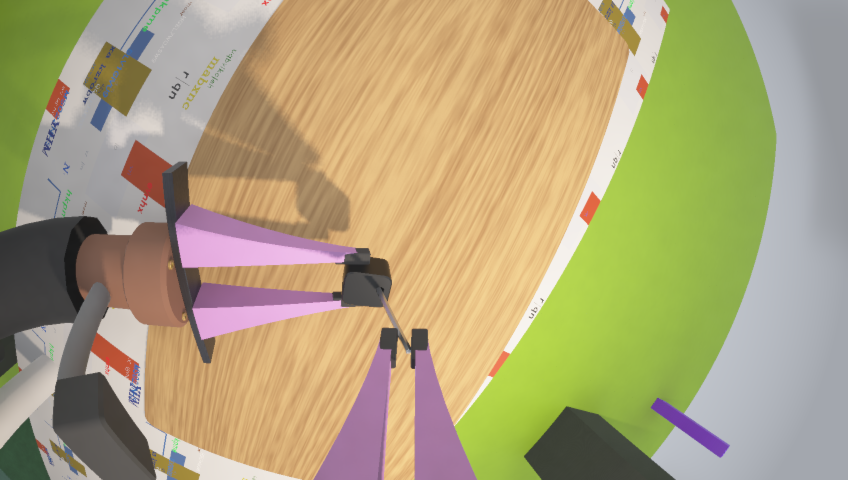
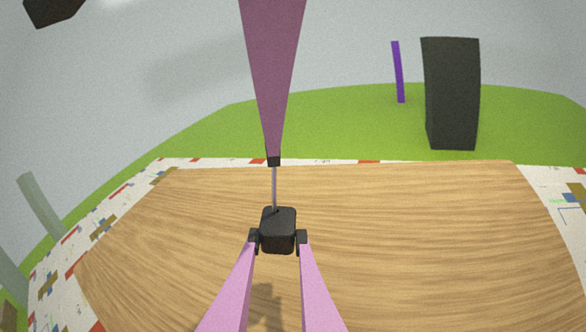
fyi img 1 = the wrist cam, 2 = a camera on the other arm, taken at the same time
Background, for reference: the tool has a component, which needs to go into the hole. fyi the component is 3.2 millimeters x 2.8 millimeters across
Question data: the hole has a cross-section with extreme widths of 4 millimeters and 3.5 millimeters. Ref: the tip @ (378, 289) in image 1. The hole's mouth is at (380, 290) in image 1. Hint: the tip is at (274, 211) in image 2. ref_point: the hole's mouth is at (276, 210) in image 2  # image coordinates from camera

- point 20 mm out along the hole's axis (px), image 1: (383, 312)
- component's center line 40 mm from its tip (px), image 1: (403, 339)
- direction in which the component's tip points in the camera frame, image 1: [-0.39, -0.46, 0.79]
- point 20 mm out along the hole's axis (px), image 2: (275, 186)
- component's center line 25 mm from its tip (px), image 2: (274, 175)
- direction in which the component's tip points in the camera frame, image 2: [-0.04, 0.94, 0.34]
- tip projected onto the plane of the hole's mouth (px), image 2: (274, 212)
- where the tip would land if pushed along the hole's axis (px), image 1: (378, 288)

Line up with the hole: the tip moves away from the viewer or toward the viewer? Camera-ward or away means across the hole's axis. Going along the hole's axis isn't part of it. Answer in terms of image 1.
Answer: away

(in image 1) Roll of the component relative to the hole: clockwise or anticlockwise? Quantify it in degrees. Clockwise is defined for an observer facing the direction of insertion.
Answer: Hard to tell from this view: somewhere between 6.0 degrees anticlockwise and 54.0 degrees anticlockwise. A closer look or another angle would help.

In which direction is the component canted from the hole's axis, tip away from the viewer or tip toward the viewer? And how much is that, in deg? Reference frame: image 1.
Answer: toward, 3.4 degrees

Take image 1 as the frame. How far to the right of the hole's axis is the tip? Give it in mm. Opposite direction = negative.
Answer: -1.4

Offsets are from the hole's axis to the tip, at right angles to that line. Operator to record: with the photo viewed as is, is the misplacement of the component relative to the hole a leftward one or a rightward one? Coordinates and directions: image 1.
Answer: Leftward

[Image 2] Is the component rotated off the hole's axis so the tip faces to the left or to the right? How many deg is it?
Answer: left, 1.5 degrees

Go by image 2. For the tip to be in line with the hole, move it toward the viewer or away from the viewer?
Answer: away

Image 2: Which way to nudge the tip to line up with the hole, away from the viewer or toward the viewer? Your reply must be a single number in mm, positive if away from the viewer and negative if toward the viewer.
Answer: 1.6
